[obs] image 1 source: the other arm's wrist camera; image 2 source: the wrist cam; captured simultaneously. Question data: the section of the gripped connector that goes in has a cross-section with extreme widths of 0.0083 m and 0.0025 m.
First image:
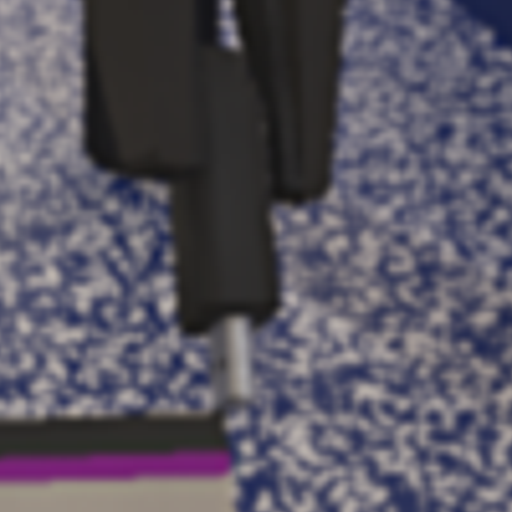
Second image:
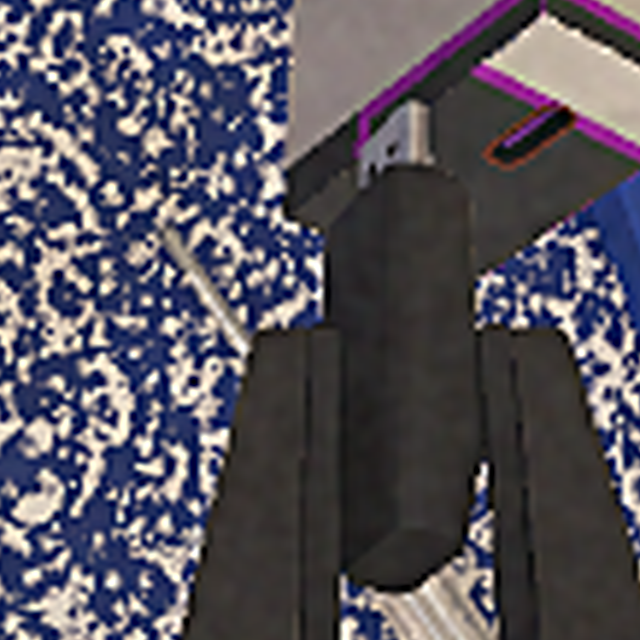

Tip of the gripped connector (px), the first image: [235, 407]
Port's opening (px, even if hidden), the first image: [102, 433]
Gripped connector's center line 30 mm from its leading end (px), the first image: [208, 79]
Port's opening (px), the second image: [530, 135]
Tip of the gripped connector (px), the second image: [394, 129]
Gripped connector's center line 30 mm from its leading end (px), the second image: [402, 534]
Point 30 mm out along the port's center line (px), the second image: [571, 528]
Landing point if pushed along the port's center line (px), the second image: [394, 104]
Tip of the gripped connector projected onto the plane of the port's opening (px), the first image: [237, 435]
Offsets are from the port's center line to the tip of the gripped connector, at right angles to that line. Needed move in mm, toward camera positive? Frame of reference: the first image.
5 mm
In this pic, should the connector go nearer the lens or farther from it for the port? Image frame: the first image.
Nearer
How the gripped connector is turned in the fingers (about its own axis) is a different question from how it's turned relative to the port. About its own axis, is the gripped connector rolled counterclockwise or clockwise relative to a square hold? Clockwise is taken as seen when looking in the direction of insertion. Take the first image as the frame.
Clockwise
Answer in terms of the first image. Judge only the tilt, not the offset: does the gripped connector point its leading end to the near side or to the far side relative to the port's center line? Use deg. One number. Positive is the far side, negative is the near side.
0
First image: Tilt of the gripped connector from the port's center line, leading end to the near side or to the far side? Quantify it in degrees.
0 degrees
